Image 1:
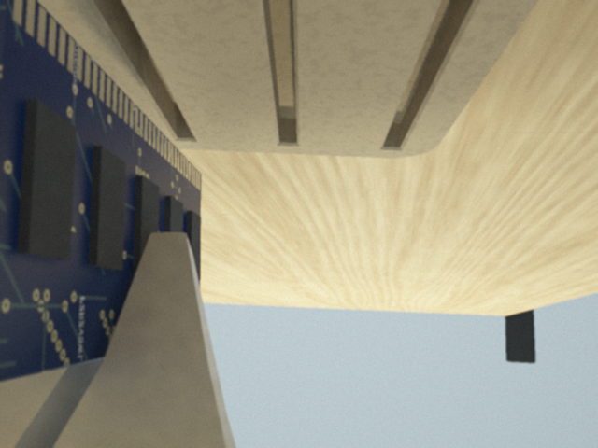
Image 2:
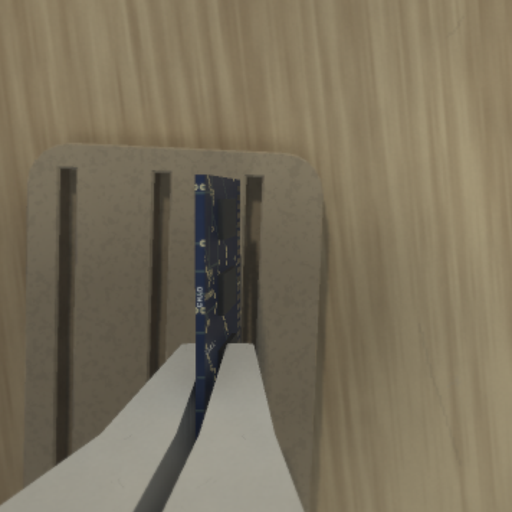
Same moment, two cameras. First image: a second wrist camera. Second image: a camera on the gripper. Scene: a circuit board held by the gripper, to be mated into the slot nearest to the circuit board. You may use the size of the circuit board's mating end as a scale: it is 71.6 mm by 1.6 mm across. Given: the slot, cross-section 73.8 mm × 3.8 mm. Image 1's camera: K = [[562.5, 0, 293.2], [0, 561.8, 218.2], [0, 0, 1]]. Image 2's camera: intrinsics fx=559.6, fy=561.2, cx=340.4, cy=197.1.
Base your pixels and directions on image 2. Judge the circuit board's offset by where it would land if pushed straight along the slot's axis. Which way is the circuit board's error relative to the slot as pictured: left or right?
Left
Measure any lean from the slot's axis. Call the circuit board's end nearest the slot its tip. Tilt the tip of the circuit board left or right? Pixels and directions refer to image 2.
Left
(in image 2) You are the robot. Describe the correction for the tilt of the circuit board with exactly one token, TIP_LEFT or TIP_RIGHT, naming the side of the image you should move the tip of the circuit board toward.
TIP_LEFT
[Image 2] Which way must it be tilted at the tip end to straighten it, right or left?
left
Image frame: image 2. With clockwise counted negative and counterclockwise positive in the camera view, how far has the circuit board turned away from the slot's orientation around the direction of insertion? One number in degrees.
+2.5°
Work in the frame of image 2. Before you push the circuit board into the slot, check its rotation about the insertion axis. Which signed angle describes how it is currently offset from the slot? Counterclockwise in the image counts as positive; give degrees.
+2.5°
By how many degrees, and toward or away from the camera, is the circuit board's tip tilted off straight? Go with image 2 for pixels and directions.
1.9 degrees, away from the camera.
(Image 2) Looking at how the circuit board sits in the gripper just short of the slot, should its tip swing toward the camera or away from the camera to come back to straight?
Its tip should swing 1.9° toward the camera.
